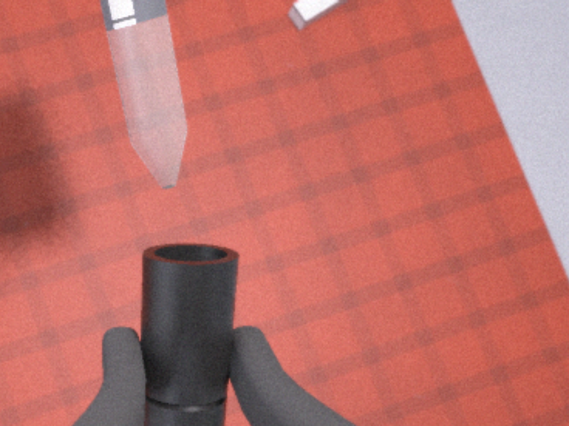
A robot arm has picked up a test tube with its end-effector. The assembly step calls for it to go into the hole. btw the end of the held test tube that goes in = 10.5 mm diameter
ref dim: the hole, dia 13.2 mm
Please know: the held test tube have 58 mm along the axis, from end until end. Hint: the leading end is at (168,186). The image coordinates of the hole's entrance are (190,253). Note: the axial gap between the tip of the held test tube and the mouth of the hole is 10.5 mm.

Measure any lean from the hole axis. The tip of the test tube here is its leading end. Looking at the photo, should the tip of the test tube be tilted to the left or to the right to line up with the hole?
To the left.
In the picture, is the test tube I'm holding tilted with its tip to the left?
No
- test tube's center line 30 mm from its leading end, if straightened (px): (176,6)
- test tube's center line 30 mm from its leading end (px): (134,11)
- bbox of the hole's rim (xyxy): [154, 245, 227, 261]
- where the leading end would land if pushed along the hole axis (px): (166,242)
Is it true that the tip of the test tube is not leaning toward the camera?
Yes
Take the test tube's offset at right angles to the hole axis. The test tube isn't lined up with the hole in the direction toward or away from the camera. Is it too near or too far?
Too far
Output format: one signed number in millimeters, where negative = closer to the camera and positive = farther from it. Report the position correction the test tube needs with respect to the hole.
-9.1
